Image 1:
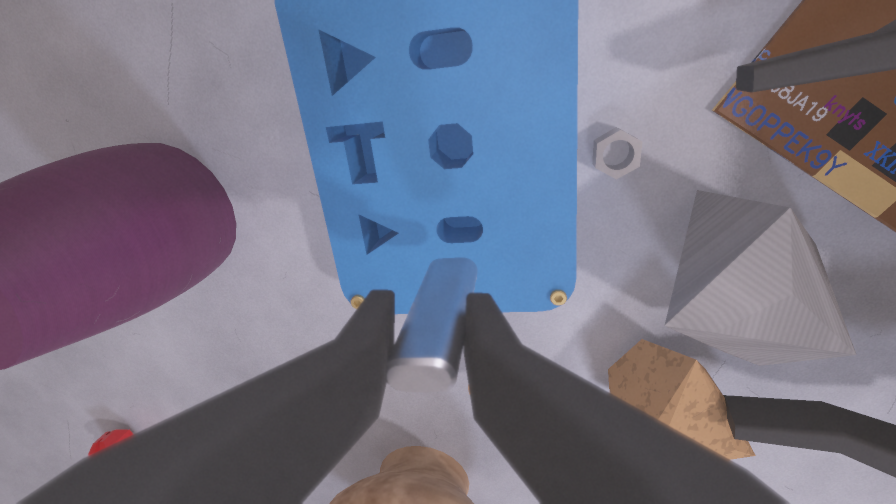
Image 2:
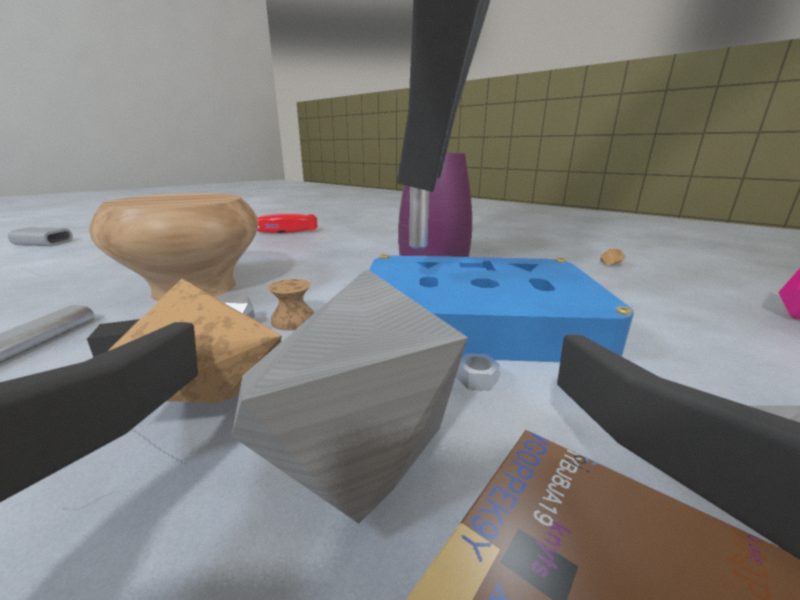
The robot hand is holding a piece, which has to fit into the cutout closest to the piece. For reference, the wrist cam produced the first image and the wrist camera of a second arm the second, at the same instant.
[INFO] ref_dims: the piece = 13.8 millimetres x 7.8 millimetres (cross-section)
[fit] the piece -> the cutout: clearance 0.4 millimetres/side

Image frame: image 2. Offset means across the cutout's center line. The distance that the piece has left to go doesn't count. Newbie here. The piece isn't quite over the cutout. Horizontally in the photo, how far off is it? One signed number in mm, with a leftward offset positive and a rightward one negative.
+5.3 mm
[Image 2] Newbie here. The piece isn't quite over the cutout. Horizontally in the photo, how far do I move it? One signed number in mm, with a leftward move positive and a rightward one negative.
-5.3 mm
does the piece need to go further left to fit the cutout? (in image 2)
no
